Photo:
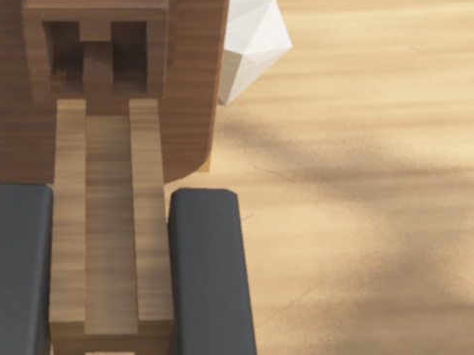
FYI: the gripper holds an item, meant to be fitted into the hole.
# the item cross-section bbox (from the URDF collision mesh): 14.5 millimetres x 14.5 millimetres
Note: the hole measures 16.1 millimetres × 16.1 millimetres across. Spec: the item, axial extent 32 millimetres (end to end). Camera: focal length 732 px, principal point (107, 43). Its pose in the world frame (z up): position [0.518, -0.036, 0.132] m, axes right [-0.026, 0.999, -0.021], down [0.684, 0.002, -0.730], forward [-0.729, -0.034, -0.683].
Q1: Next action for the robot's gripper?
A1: Tilt the item's rear end 3° to the left and 5° nearer to the camera, pivoting on its tip. Move the item 2.1 mm to the left and 5.1 mm nearer to the camera. Then push it straight in.

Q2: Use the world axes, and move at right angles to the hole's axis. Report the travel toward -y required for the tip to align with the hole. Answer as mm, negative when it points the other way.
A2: 1.8

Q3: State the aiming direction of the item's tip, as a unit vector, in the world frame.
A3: [-1.00, -0.04, 0.08]

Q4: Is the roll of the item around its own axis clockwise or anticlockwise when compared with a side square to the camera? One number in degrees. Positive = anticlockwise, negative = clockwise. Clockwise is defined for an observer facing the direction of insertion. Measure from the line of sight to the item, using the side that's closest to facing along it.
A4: -1

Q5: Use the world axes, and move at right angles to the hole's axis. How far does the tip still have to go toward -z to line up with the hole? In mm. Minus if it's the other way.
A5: -5.2

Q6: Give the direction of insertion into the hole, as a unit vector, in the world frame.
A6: [-1.00, 0.00, 0.00]

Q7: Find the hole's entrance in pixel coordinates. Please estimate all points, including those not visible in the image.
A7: (96, 59)

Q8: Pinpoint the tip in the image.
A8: (106, 128)

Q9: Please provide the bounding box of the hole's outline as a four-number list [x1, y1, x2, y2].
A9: [42, 21, 148, 94]

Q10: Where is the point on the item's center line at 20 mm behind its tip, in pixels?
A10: (109, 250)

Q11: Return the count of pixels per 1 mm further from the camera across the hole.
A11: 4.5

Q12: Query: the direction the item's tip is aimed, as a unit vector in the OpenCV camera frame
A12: [-0.02, -0.74, 0.67]

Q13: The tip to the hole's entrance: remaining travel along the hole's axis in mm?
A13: 9.7 mm

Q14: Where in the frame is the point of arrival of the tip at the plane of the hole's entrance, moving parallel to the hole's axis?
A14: (108, 82)

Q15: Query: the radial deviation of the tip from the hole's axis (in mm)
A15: 5.5 mm
